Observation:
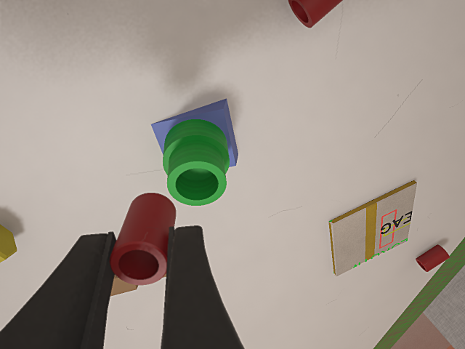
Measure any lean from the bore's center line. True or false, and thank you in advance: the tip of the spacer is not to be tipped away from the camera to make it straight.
True
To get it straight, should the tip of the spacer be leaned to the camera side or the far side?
Lean it 12° to the camera side.
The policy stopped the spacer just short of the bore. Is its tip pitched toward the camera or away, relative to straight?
Its tip is pitched away from the camera.
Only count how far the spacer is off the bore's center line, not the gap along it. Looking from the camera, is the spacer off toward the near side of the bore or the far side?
Near side
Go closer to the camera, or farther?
Farther.
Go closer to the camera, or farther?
Farther.
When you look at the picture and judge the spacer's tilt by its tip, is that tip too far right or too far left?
The tip is too far right.
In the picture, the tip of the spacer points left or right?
right
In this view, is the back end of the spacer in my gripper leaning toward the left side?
Yes
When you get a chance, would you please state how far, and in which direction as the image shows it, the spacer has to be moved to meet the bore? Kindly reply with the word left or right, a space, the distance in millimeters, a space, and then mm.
right 12 mm
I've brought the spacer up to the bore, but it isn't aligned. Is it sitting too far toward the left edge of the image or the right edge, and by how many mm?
The left edge, 12 mm
